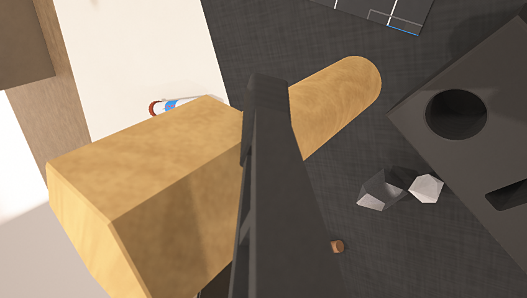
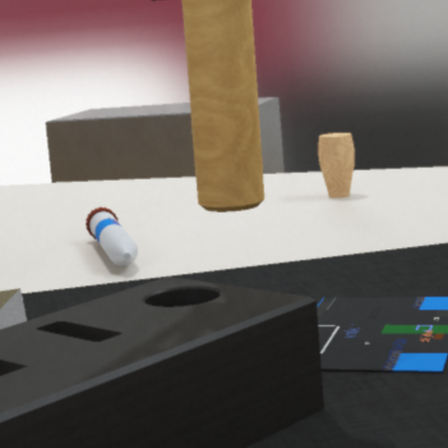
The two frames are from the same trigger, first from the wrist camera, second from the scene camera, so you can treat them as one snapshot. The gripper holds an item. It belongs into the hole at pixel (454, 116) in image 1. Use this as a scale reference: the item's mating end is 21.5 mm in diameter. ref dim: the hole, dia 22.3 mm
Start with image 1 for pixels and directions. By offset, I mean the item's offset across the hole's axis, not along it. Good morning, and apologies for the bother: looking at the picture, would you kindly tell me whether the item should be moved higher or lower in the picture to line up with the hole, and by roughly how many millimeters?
Lower, by 12.1 mm
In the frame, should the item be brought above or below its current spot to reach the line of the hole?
Below
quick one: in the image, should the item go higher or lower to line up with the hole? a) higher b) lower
b
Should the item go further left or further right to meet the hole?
right
